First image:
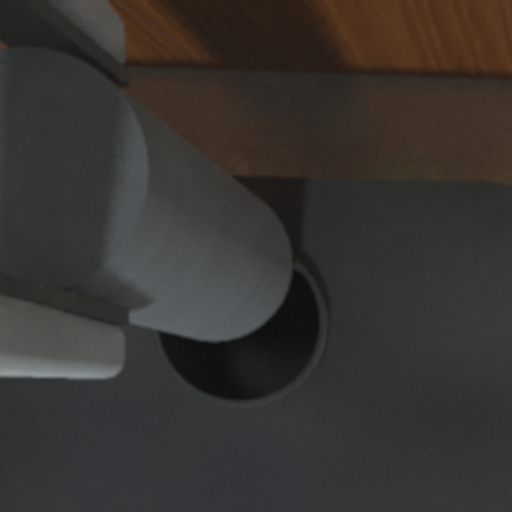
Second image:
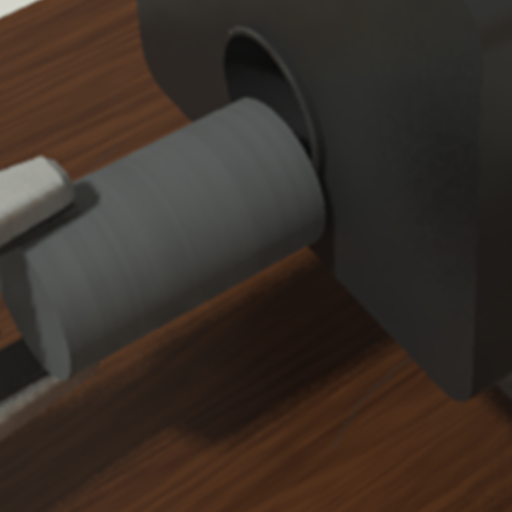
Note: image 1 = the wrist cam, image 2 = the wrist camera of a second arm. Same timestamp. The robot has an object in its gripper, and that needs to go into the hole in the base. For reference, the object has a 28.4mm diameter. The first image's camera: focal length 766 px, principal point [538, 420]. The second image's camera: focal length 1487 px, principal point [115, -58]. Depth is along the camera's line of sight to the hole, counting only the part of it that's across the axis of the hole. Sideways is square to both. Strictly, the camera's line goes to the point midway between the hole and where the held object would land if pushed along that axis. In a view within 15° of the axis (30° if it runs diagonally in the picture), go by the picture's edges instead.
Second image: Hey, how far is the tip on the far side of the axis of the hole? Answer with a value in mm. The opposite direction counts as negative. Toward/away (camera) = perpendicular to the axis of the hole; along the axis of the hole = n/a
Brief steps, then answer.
The second image: tip at [275, 170], hole at [266, 111]
The first image: tip at [214, 262], hole at [239, 321]
Let g be the gap along the axis, d the offset away from the second image's camera, and s the offset downward in the second image
s ≈ 10.3 mm
In the second image it looks 2.8 mm out along the axis: 0.92 g + 0.38 d - 0.01 s = 2.8
In the first image it looks -8.2 mm across the axis (down is positive): -0.92 d - 0.4 s = -8.2
Solving: g = 1.3 mm, d = 4.4 mm
Final answer: +4.4

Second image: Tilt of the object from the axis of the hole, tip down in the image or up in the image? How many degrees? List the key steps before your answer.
Tip at [275, 170]
50 mm back along its center line: [34, 297]
If it were straight, that would be at [23, 282]
The difference has a component of 17.2 px down in the image
At about 6.07 px/mm, that's 17.2 / 6.07 = 2.8 mm
Its rear end leans asin(2.8 / 50) = 3° that way, so its tip points up in the image
Final answer: Up, 3 degrees

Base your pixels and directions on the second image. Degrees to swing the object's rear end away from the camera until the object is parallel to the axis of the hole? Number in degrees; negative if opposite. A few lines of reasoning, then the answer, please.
If it were straight, the object would be seen about 68° from end-on
It's seen about 65° from end-on
Its rear end leans 68 - 65 = 3° toward the camera, so its tip points away from the camera
Final answer: +3

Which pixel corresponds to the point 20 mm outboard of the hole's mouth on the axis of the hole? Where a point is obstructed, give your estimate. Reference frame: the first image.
[200, 305]

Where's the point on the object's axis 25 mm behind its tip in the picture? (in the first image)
[143, 228]

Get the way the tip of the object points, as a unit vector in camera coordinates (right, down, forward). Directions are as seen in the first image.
[0.00, 0.00, 1.00]

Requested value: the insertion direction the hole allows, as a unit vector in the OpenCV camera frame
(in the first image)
[-0.08, 0.00, 1.00]

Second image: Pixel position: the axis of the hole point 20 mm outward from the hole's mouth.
[168, 153]

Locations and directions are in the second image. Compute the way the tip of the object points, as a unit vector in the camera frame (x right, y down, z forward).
[0.85, -0.36, 0.39]

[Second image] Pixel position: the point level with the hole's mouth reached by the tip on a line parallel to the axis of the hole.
[281, 168]

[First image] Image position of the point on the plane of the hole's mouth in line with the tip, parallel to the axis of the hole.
[216, 264]
